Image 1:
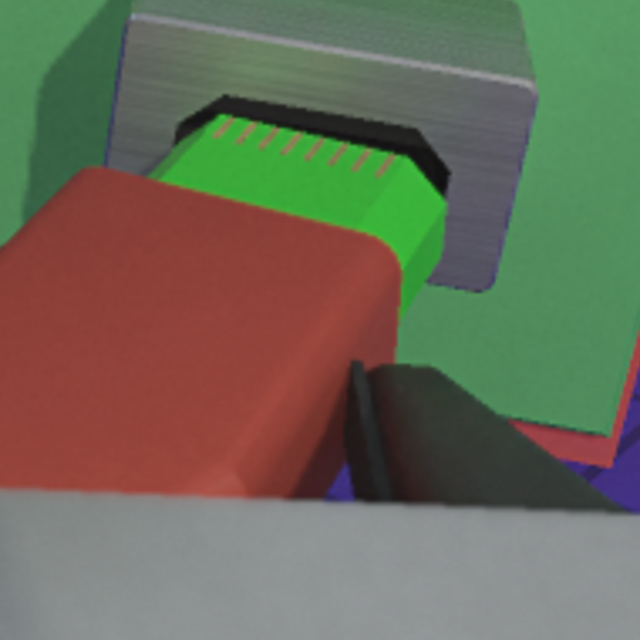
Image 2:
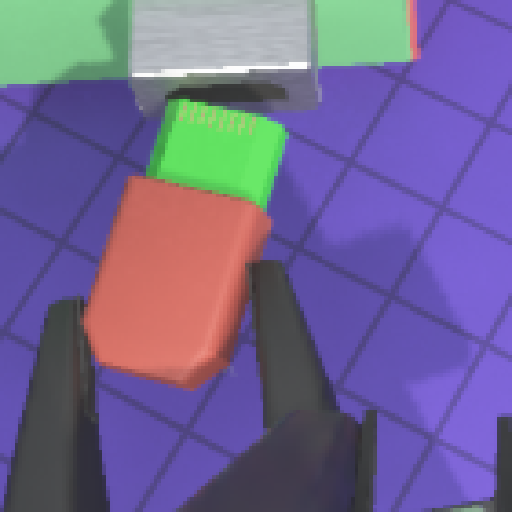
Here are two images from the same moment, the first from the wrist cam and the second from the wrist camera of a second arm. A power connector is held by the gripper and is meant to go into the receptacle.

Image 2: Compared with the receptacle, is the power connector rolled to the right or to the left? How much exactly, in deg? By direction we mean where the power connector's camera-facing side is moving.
6° left

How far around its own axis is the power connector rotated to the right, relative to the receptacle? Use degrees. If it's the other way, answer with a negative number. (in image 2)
-6

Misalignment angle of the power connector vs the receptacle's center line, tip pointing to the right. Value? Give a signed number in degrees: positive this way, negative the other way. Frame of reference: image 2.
+17

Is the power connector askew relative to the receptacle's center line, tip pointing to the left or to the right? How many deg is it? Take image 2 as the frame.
17° right

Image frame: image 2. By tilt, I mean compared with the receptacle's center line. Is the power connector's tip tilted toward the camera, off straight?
Yes.
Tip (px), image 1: [311, 177]
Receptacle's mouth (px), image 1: [311, 157]
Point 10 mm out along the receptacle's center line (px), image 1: [307, 211]
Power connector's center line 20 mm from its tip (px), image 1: [205, 310]
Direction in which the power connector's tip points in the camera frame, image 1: [0.45, -0.41, 0.80]
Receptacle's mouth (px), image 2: [225, 93]
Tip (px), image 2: [226, 113]
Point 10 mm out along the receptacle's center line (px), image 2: [226, 145]
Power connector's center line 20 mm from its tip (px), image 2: [193, 220]
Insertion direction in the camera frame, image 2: [-0.05, -0.91, 0.41]
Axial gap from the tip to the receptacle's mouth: 3.9 mm
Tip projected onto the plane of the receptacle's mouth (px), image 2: [226, 93]
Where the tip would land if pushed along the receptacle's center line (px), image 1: [312, 157]
